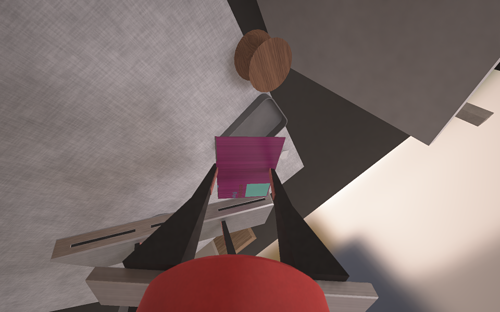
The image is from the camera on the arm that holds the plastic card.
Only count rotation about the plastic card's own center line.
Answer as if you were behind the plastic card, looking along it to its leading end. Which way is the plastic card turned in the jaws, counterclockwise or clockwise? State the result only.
Counterclockwise
